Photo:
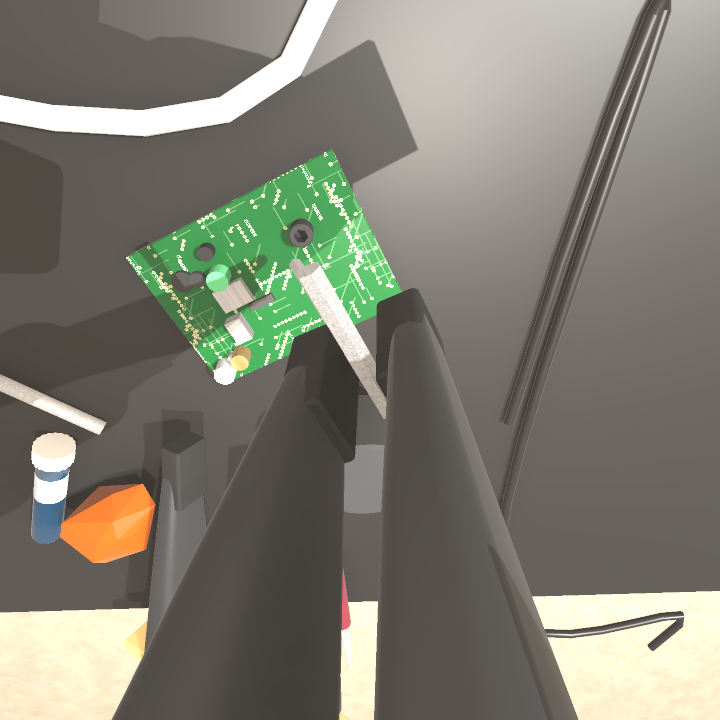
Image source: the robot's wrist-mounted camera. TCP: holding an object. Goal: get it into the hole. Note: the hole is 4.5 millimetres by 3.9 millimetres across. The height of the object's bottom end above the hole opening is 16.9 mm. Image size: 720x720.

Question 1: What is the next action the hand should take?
Swing the object's back end 13° to the left and 7° away from the viewer, pivoting on its tip. Move the object 2.7 mm toward the viewer. Then slide it straight in.
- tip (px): [295, 264]
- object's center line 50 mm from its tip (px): [342, 335]
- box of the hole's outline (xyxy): [294, 230, 307, 242]
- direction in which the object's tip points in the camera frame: [-0.30, -0.44, 0.85]
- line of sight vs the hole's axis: 19°
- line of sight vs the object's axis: 20°
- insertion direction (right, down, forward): [-0.05, -0.52, 0.85]
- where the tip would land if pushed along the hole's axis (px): [298, 244]
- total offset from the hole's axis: 2.7 mm
